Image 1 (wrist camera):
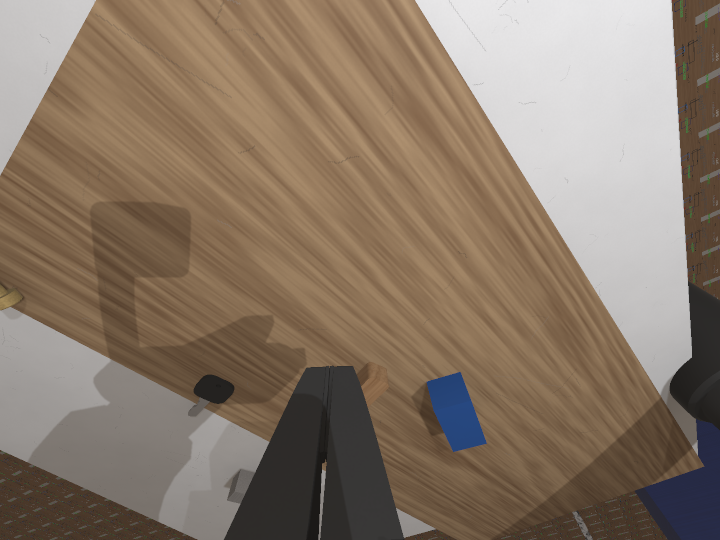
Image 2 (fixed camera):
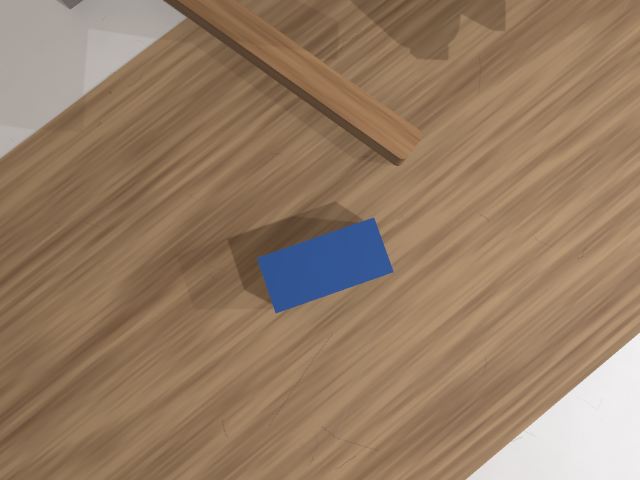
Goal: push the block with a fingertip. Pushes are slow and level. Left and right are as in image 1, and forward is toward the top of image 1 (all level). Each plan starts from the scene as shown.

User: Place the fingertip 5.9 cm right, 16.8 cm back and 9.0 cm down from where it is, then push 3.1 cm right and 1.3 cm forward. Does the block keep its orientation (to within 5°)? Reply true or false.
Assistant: true

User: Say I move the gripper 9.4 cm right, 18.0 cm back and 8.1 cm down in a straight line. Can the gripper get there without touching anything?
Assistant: No

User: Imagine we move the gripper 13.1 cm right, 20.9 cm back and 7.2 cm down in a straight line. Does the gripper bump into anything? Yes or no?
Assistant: No
